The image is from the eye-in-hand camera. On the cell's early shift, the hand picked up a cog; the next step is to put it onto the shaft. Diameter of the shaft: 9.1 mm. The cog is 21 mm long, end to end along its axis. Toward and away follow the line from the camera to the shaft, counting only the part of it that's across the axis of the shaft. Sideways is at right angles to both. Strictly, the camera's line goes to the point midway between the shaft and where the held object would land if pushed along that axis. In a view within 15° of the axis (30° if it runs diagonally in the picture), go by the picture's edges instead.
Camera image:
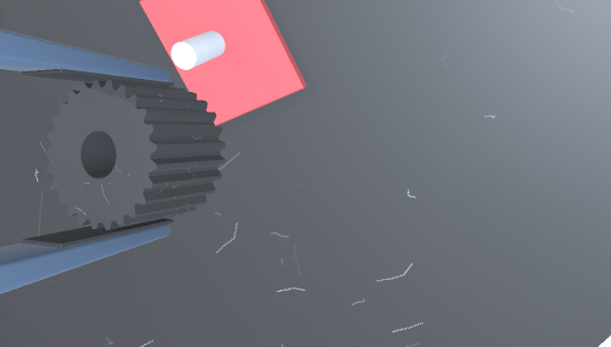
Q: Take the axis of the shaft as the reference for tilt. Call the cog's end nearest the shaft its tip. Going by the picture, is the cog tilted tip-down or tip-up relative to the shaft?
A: tip-down
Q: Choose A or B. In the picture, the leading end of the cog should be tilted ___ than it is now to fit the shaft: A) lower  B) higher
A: B
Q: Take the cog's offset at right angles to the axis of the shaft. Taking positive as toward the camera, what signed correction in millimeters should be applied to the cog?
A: -19 mm
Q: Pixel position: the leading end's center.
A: [173, 151]
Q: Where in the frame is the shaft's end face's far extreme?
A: [174, 60]
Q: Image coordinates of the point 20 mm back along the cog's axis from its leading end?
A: [102, 154]
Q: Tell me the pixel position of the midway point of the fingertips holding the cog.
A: [156, 152]
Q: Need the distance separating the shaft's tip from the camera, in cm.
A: 17.9 cm
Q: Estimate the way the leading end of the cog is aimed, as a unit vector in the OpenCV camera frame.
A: [0.38, 0.00, 0.92]
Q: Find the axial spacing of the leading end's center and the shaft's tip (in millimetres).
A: 47 mm
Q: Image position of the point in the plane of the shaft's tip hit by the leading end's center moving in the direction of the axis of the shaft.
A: [259, 92]
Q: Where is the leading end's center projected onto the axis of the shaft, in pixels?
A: [69, 102]
